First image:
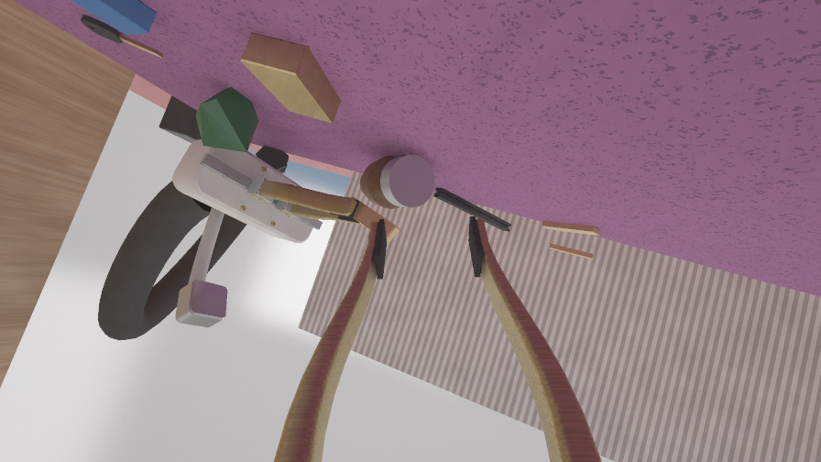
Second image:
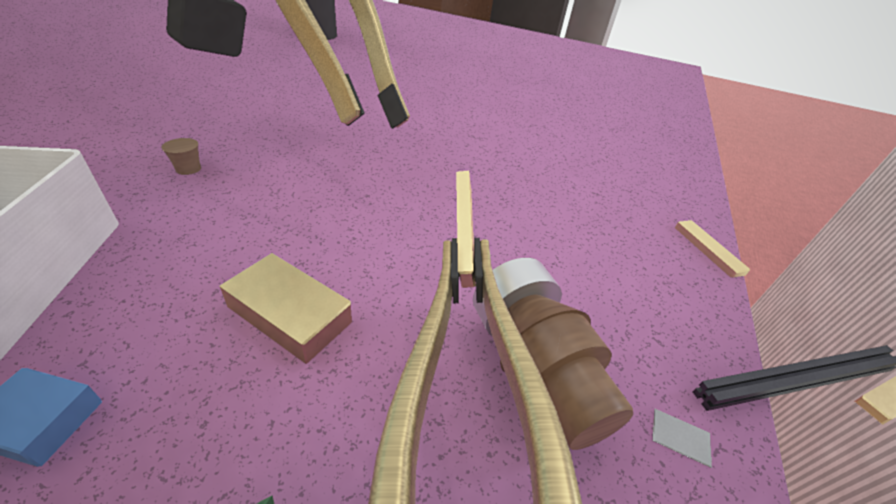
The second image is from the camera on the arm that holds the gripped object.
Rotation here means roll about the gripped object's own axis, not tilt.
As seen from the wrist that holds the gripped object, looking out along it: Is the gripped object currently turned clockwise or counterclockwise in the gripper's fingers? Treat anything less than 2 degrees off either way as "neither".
Counterclockwise
